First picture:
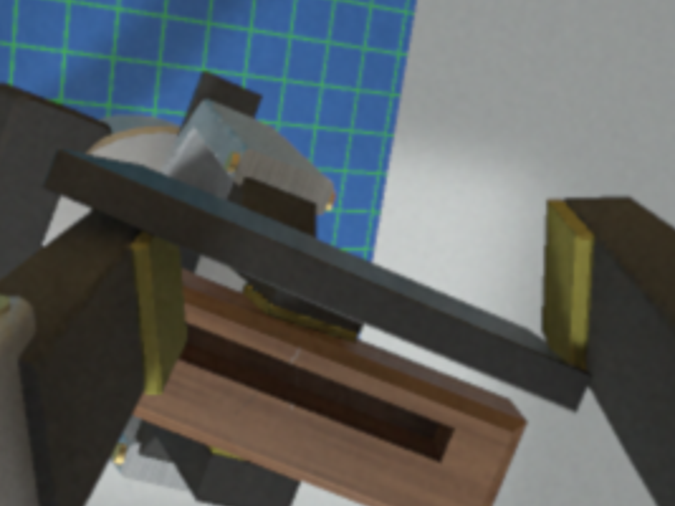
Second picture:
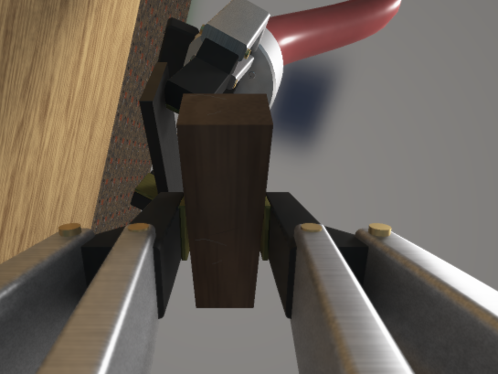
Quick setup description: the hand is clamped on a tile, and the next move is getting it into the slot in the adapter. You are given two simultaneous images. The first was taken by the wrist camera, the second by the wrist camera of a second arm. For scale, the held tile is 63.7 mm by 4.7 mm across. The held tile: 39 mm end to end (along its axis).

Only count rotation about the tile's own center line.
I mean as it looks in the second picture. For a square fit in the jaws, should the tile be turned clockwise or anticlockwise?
Clockwise
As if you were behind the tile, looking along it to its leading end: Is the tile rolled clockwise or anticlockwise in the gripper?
Clockwise
